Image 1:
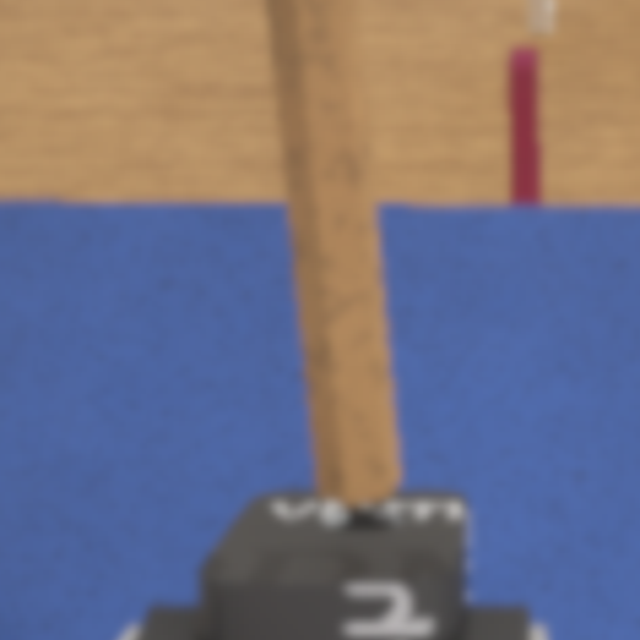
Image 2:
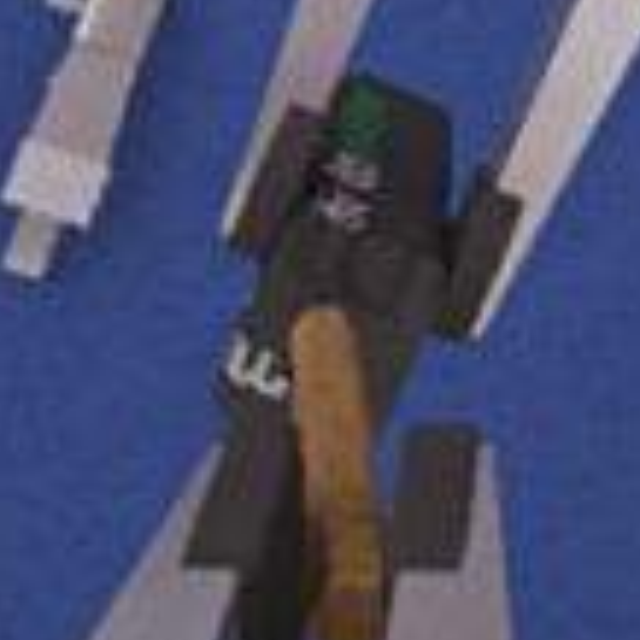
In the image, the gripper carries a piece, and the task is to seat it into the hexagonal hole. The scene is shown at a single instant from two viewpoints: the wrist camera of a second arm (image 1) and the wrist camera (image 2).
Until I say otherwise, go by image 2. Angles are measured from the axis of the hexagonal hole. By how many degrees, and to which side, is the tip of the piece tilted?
6° to the left
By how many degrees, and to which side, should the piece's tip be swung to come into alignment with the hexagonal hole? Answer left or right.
6 degrees, right
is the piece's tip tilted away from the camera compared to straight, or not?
yes
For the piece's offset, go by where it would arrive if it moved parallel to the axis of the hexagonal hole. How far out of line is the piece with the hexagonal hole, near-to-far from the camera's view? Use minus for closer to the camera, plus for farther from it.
-6.3 mm
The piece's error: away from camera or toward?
Toward the camera.
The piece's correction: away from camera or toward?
Away from the camera.
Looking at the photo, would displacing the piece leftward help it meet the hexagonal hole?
Yes
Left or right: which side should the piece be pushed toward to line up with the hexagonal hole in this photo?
left
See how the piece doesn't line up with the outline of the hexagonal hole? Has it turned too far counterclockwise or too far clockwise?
counterclockwise
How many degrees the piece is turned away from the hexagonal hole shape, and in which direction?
19° counterclockwise
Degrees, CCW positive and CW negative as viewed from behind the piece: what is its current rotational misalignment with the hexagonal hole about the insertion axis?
19°
